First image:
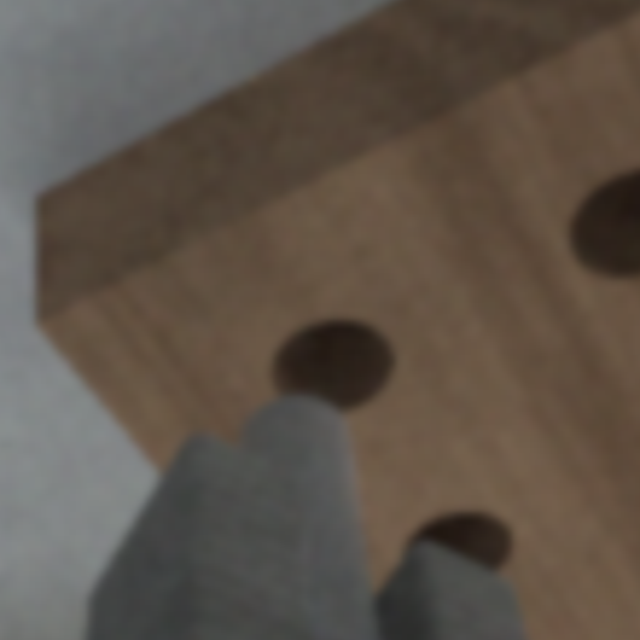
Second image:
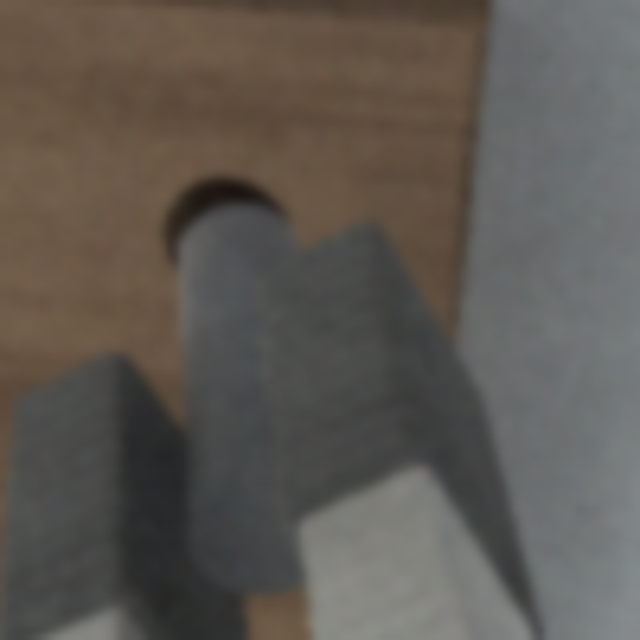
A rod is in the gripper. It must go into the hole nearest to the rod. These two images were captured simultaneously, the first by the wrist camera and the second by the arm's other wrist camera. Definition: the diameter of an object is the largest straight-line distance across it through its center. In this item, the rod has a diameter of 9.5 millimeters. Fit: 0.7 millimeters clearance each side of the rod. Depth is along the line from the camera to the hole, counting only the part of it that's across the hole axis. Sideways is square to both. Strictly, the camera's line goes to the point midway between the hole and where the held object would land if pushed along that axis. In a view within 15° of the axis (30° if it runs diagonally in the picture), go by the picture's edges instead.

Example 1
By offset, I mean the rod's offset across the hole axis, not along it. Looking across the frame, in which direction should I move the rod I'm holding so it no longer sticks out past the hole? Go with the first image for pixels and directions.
To the right.

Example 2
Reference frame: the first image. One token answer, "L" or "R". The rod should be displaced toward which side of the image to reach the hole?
R

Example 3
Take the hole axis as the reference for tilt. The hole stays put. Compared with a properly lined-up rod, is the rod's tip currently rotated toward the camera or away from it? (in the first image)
The tip is rotated 15° away from the camera.

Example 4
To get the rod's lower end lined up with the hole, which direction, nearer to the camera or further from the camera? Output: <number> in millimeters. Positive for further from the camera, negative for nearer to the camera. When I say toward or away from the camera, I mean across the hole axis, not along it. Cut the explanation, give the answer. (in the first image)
1.7

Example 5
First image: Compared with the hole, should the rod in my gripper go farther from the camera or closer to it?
It should go farther from the camera.

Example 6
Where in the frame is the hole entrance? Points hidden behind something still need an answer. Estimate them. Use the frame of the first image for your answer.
[332, 368]

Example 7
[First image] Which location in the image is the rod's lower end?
[294, 446]

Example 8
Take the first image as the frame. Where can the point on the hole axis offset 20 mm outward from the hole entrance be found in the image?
[360, 532]

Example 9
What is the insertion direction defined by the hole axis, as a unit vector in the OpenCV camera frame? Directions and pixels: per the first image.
[-0.04, -0.77, 0.63]

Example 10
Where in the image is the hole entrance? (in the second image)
[228, 238]

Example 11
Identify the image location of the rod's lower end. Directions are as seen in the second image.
[240, 259]

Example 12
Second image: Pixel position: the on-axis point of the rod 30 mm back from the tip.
[260, 491]

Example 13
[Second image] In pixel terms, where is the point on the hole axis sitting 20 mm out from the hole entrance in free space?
[172, 350]

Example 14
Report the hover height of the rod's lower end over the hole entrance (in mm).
10.7 mm

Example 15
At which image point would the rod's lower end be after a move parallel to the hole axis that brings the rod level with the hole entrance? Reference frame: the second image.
[266, 203]

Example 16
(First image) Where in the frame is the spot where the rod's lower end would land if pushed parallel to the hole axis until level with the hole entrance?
[282, 362]
